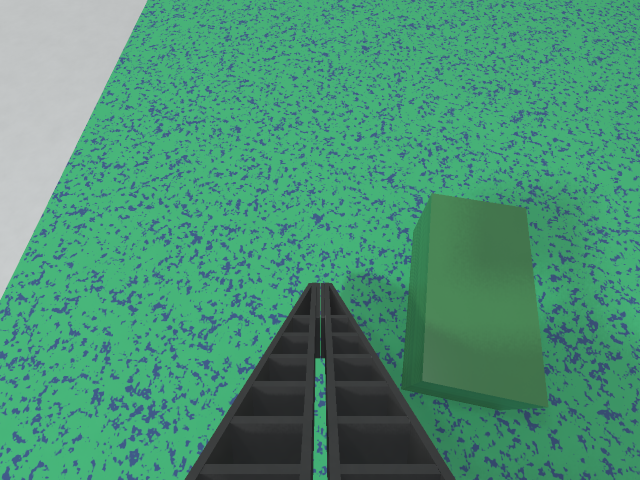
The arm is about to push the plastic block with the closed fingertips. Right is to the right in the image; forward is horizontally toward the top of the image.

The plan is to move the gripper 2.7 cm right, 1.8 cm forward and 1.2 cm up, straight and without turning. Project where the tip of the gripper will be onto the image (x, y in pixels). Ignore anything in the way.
(385, 249)

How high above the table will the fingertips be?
3.8 cm

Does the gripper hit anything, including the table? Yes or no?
No
